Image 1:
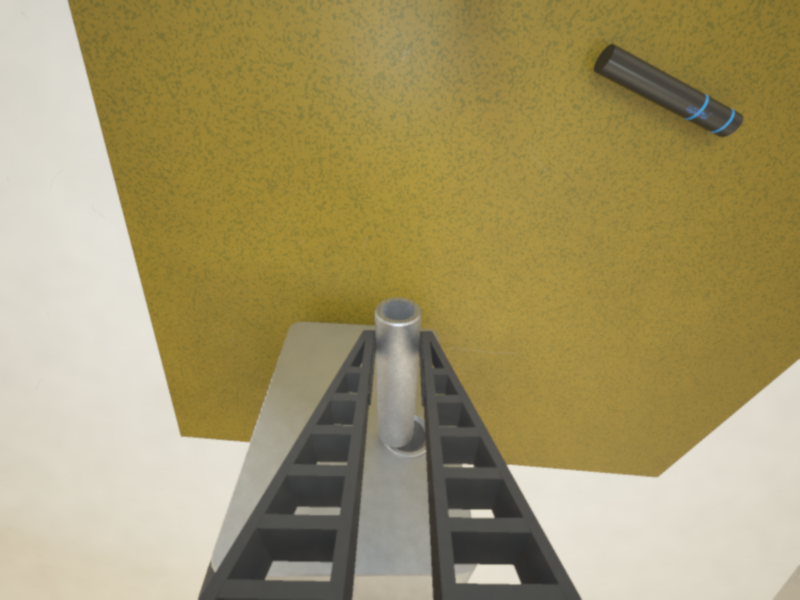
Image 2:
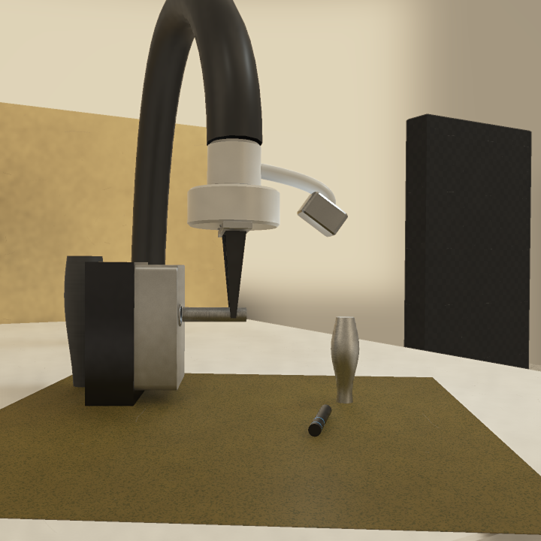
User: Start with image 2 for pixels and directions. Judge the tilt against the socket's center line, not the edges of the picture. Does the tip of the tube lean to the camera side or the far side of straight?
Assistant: It leans to the camera side, by 4°.

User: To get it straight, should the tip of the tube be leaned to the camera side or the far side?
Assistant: Lean it 4° to the far side.

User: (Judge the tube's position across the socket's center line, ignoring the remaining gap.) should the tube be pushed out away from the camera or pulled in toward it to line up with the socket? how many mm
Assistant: pulled in toward the camera, 4 mm

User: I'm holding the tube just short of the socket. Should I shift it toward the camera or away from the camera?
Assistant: I should shift it toward the camera.

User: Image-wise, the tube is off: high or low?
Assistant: High
